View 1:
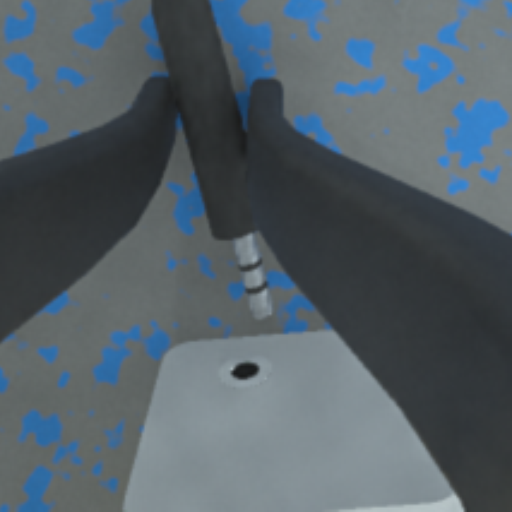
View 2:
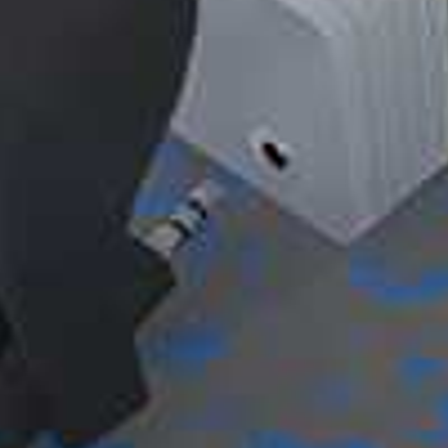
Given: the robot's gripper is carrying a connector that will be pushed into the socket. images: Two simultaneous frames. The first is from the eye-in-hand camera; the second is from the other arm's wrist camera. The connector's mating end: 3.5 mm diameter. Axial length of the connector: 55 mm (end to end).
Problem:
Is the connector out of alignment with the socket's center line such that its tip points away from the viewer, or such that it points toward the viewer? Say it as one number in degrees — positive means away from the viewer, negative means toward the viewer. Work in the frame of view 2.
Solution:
6
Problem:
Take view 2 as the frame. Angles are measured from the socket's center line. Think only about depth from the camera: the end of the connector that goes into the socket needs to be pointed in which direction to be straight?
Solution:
Toward the camera
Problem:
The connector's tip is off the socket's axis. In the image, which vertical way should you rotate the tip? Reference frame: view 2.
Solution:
Down
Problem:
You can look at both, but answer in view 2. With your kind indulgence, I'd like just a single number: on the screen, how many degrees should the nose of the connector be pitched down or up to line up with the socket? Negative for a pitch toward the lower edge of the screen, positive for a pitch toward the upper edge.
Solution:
-7°
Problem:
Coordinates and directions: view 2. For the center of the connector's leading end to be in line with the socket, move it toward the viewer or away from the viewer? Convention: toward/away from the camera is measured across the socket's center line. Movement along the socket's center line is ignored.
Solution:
toward
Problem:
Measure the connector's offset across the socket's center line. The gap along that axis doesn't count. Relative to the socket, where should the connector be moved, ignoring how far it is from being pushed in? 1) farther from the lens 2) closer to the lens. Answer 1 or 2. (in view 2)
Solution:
2
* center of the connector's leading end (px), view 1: (264, 314)
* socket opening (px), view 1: (245, 371)
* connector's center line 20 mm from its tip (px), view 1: (229, 186)
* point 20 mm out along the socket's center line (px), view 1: (232, 236)
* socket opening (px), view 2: (274, 155)
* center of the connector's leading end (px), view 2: (216, 188)
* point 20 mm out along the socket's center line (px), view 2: (152, 252)
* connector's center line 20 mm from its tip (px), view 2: (113, 298)
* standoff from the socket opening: 6.8 mm
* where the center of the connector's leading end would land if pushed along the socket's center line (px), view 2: (257, 156)
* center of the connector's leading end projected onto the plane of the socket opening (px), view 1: (268, 359)
